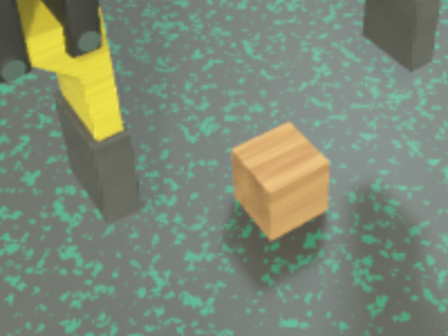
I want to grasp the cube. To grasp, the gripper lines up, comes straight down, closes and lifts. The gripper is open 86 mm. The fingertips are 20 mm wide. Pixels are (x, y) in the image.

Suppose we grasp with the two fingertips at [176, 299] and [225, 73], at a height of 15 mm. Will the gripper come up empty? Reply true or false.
true
